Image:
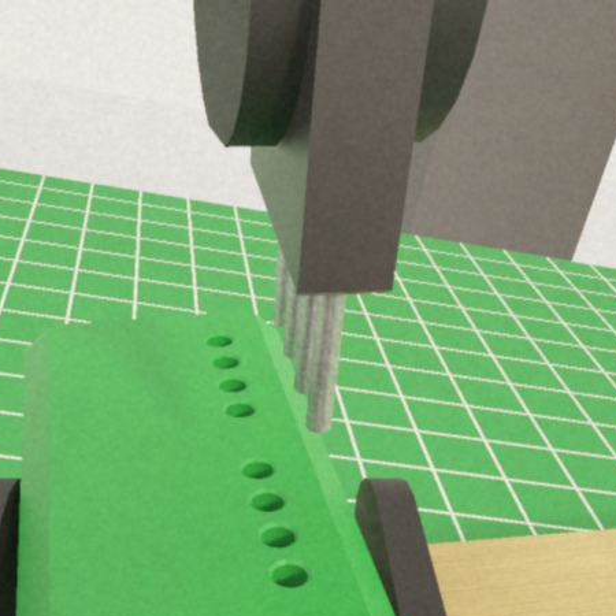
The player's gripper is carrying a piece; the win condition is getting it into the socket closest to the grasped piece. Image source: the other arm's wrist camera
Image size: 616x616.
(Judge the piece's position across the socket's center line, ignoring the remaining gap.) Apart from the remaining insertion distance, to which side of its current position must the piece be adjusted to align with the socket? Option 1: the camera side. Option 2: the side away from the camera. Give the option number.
1
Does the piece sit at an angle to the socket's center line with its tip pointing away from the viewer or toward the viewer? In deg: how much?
away, 4°
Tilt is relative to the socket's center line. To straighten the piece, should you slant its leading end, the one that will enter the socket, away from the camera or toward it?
toward
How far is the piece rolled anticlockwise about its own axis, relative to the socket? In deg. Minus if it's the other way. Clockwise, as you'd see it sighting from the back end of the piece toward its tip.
-1
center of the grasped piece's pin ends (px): (300, 370)
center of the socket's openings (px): (272, 516)
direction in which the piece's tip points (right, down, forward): [-0.03, 0.81, 0.58]
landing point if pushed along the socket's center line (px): (295, 508)
